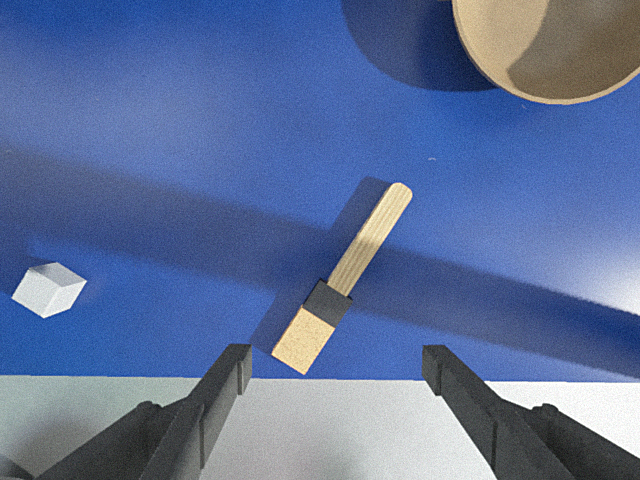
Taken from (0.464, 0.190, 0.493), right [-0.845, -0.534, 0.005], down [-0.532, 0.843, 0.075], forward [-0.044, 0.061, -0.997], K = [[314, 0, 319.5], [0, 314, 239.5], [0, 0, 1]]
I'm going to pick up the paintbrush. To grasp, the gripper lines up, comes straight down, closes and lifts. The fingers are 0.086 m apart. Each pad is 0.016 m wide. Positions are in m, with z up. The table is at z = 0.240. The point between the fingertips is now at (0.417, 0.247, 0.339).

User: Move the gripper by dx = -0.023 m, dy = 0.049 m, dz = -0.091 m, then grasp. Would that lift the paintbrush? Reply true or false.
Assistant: false
